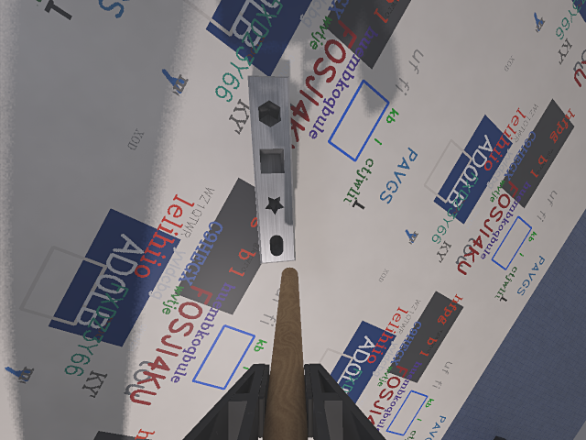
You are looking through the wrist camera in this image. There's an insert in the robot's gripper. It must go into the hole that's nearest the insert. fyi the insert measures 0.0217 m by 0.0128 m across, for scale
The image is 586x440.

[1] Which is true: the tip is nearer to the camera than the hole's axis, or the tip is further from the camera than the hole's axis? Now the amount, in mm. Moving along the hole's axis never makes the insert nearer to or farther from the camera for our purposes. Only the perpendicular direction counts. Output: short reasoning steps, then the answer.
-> Tip at (289, 280), hole at (276, 245)
Gap along the axis ≈ 57.8 mm
Pushed straight in, it lands at (283, 254)
Its miss has a component of 10.6 px further from the camera
Scale that way ≈ 0.92 px/mm
Offset = 10.6 / 0.92 = 11.5 mm
Answer: Further, 11.5 mm
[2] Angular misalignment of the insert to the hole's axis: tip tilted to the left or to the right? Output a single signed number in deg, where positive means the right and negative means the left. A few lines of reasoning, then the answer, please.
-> Tip at (289, 280)
50 mm back along its center line: (288, 324)
If it were straight, that would be at (301, 323)
The difference has a component of 12.8 px to the left
At about 1.89 px/mm, that's 12.8 / 1.89 = 6.8 mm
Its tail end leans asin(6.8 / 50) = 8° that way, so its tip points to the right
Answer: 8
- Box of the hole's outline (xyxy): [269, 234, 283, 256]
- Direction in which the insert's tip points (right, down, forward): [0.00, -0.19, 0.98]
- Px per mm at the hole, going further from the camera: 0.9
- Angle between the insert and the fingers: 13°
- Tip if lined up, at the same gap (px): (281, 268)
